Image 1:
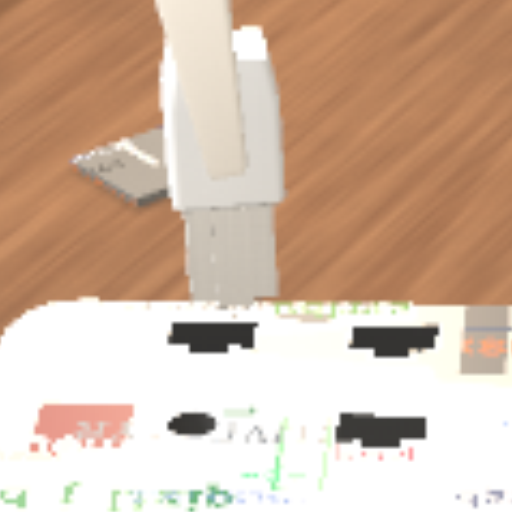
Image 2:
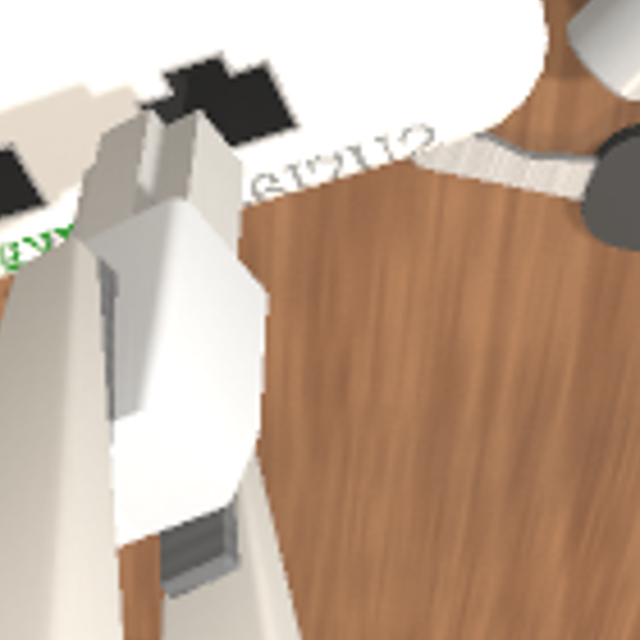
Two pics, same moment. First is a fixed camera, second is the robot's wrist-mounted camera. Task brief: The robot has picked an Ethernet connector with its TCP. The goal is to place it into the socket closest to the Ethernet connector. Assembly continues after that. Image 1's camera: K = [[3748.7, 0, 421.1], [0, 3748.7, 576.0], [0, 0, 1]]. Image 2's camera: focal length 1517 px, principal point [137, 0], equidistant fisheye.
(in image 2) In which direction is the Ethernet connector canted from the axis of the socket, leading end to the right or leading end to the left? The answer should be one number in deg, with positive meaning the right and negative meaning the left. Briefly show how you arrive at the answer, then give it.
Leading end at [164, 165]
30 mm back along its center line: [124, 425]
If it were straight, that would be at [116, 426]
The difference has a component of 8.2 px to the right
At about 14.84 px/mm, that's 8.2 / 14.84 = 0.6 mm
Its back end leans asin(0.6 / 30) = 1° that way, so its leading end points to the left
Final answer: -1

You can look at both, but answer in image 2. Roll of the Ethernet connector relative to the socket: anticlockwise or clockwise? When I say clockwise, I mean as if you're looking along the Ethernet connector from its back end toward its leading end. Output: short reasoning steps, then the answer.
Across its leading end, its midline runs from [108, 194] to [222, 135]
Matched to the socket, that would run from [102, 185] to [228, 145]
So it's rolled about 10° anticlockwise
Final answer: Anticlockwise

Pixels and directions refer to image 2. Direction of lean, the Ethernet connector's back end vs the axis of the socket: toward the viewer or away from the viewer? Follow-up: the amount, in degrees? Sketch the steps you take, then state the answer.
If it were straight, the Ethernet connector would be seen about 37° from end-on
It's seen about 37° from end-on
Its back end leans 37 - 37 = 0°
Final answer: 0°
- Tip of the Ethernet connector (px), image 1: [233, 289]
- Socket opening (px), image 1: [212, 334]
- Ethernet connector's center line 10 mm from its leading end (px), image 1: [228, 223]
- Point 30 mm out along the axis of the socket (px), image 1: [201, 136]
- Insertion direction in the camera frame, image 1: [0.02, 0.84, 0.54]
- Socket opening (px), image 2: [218, 116]
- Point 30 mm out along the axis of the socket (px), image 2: [184, 352]
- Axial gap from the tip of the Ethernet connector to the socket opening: 8.0 mm
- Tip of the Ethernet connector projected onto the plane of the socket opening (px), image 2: [174, 112]
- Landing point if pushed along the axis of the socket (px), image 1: [235, 341]
